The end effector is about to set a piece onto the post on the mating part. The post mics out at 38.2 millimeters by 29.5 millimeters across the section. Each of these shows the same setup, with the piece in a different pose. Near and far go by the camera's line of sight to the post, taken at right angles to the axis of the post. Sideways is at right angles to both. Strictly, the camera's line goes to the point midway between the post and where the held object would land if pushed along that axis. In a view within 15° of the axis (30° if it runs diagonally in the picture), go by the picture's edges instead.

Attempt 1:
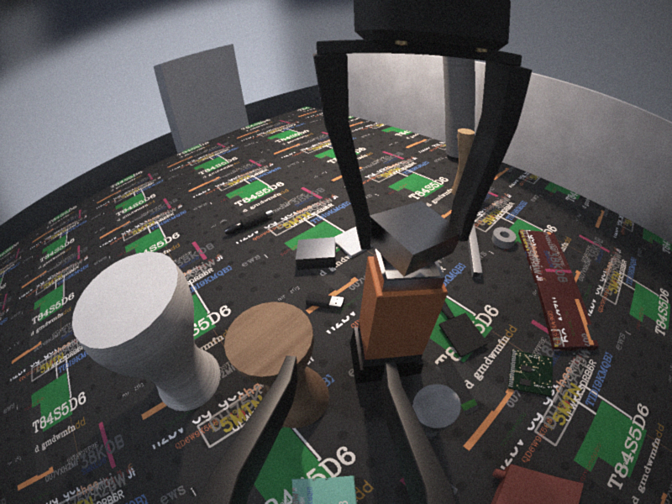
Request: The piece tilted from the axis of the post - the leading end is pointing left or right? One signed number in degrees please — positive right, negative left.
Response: -7

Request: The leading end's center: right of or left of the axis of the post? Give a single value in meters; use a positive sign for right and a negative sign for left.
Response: -0.0020

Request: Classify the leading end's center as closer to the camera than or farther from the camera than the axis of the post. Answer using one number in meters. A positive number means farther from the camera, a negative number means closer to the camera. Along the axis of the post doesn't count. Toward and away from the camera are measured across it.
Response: -0.0011

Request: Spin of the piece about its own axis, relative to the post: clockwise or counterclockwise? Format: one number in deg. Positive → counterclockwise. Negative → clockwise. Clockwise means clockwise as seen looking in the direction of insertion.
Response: +30

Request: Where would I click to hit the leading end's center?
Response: (409, 245)

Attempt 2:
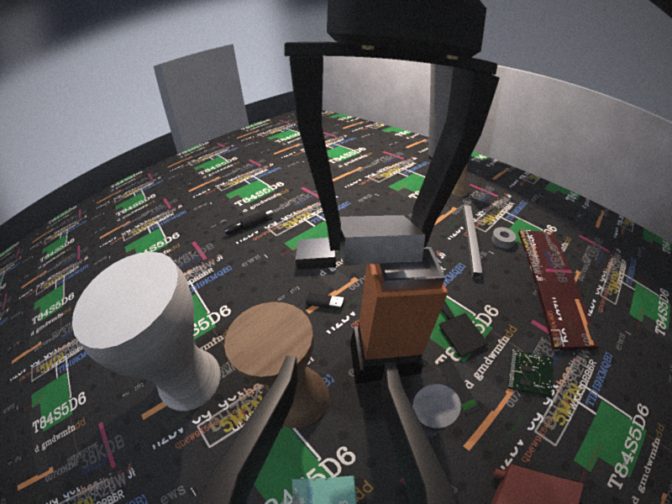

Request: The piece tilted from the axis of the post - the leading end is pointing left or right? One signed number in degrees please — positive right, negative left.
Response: +5

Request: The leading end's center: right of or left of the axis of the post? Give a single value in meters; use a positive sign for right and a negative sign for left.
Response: -0.0210

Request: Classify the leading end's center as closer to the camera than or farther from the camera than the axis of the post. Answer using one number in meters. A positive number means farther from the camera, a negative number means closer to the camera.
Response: -0.0072

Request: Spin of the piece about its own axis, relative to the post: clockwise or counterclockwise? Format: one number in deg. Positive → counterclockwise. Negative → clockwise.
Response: +3

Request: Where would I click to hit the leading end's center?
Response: (376, 250)

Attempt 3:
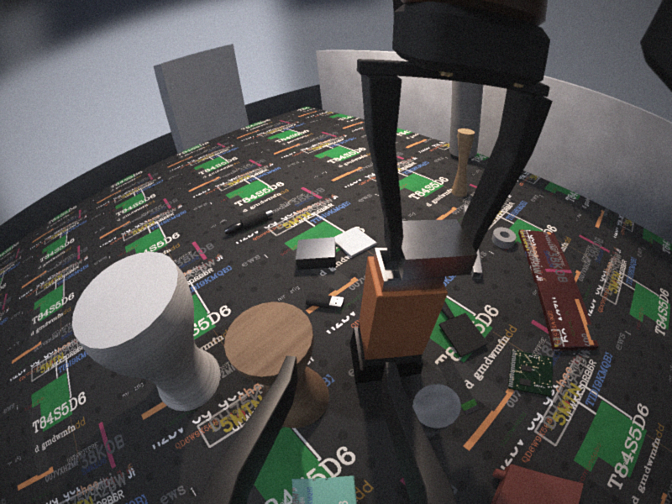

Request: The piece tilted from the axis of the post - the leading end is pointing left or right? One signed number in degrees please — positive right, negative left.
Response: +1

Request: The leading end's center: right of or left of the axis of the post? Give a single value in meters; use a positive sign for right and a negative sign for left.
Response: +0.0109

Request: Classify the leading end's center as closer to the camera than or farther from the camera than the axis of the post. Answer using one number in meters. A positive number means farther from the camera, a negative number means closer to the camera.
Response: +0.0049

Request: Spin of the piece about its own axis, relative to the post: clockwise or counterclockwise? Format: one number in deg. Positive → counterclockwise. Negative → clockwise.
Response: 0

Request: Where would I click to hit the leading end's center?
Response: (428, 257)

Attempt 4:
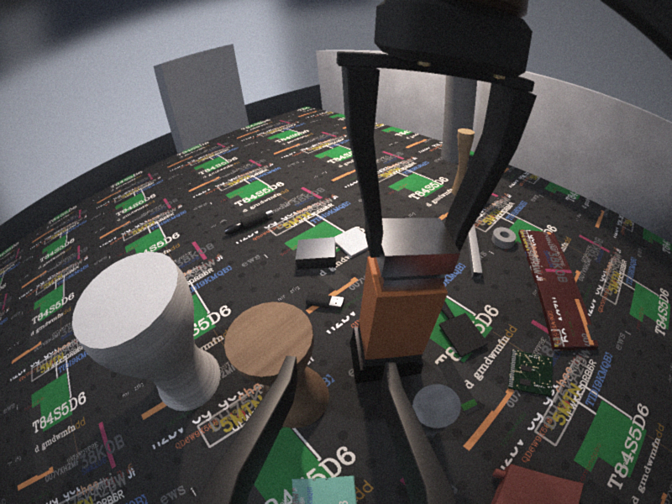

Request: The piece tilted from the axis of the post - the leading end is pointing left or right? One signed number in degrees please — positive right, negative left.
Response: 0

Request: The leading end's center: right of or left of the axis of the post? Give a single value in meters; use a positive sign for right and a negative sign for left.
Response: 0.0000

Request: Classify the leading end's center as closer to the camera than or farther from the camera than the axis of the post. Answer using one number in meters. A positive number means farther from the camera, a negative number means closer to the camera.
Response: 0.0000

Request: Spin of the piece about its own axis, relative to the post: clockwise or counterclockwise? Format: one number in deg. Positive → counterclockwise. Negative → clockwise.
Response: 0

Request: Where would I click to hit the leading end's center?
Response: (411, 256)

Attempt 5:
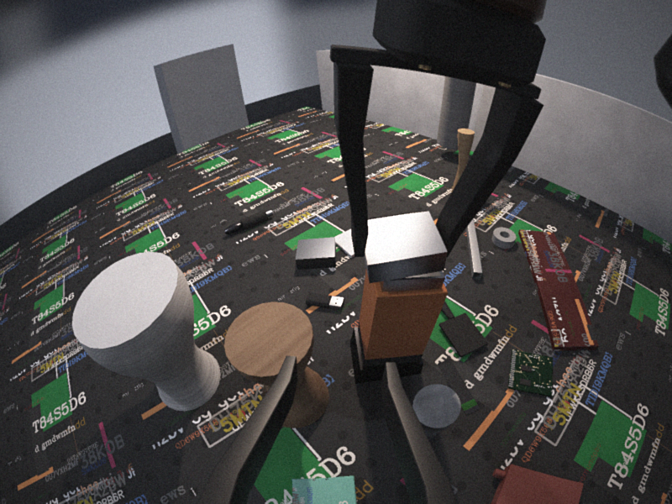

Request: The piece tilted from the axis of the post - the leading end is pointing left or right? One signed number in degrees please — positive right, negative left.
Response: +7

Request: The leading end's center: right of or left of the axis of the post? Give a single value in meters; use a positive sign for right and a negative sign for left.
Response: -0.0062

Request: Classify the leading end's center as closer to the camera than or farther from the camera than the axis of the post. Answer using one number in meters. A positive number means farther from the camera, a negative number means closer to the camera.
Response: -0.0031

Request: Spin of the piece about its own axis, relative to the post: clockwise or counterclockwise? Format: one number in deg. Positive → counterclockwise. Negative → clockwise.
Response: 0

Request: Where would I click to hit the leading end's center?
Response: (400, 255)
